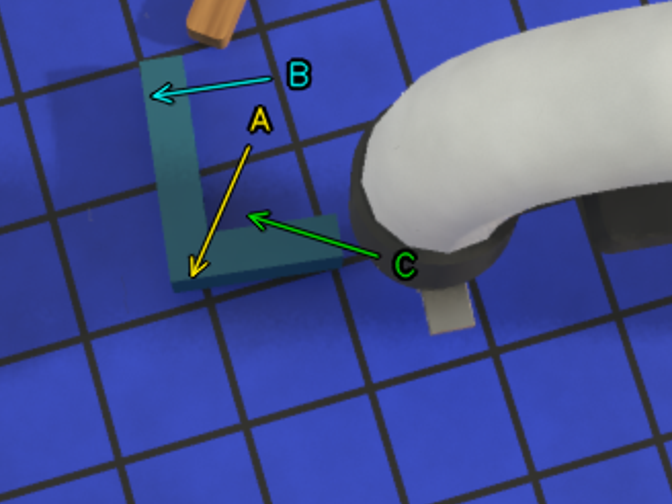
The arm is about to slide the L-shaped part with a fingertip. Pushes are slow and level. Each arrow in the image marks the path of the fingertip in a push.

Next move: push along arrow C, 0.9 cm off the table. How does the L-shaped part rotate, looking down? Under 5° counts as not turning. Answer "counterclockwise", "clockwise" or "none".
none

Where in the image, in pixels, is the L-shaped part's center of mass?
(213, 201)

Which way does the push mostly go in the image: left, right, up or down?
left

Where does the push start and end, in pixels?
From (377, 256) to (249, 216)
